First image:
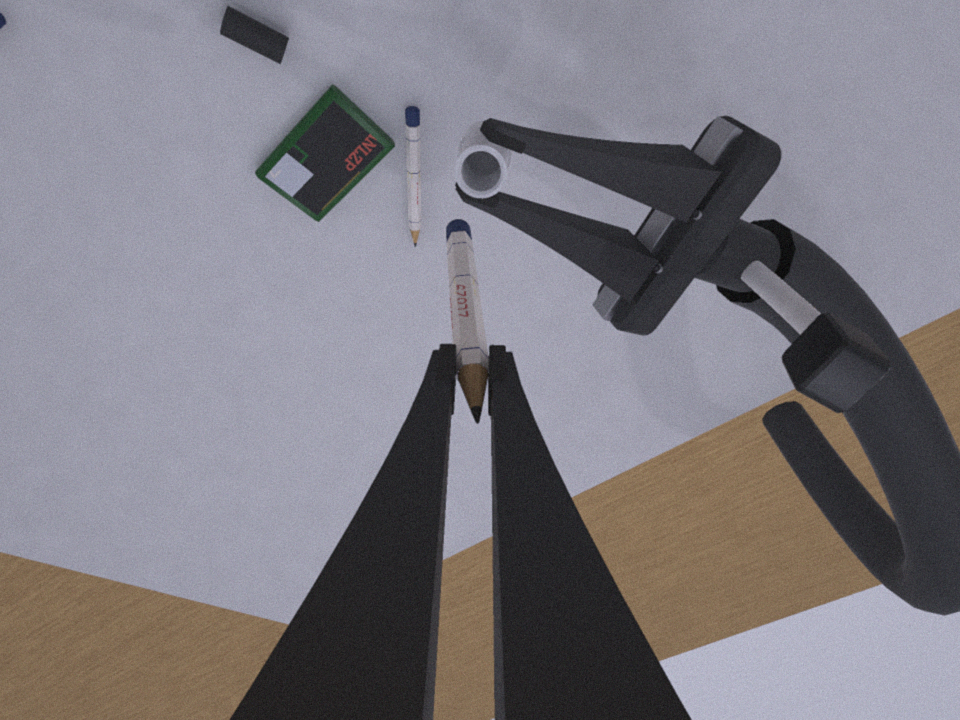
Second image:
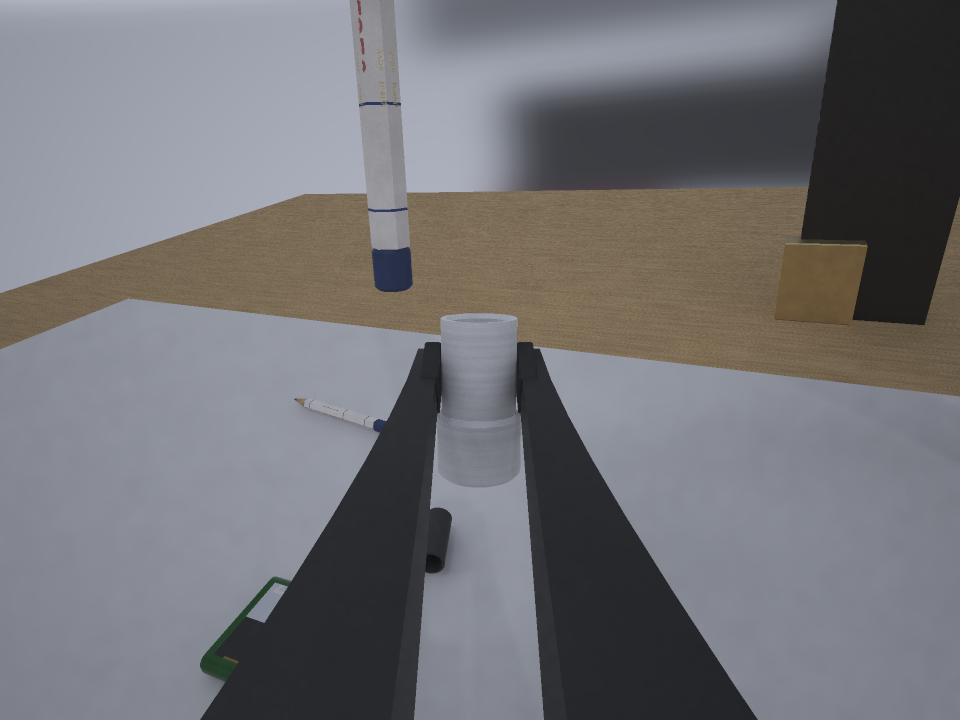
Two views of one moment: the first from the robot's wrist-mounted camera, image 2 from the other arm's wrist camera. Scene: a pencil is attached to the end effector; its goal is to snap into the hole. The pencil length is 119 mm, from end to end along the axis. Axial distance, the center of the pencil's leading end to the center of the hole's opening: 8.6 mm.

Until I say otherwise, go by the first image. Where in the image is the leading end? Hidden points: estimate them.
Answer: (458, 229)

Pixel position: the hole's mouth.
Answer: (480, 172)

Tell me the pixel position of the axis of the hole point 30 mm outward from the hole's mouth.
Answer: (476, 193)

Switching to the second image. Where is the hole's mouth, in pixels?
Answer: (478, 317)

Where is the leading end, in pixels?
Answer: (394, 288)

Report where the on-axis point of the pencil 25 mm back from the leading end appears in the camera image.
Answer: (387, 197)

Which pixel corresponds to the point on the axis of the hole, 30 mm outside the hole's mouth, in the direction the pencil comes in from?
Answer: (478, 211)

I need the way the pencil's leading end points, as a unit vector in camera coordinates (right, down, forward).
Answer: [0.02, 0.94, 0.35]

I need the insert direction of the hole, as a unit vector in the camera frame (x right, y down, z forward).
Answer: [0.00, 0.98, 0.19]

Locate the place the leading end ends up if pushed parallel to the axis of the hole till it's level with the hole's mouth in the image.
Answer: (395, 318)

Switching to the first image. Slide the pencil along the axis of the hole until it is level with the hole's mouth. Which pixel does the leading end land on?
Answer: (459, 222)

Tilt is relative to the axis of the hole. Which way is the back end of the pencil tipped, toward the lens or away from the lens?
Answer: Away from the lens

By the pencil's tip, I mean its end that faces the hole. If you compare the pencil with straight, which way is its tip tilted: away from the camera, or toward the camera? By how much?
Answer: Toward the camera, 3.1 degrees

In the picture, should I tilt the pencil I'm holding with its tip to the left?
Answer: No

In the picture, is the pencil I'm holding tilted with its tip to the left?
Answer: Yes

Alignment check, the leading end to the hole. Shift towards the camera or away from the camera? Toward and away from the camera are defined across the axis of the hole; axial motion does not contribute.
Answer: Towards

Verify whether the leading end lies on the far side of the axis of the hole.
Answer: Yes

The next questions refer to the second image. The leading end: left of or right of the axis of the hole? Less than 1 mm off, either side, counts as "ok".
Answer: Left

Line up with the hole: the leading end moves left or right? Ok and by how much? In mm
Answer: 24.2 mm right
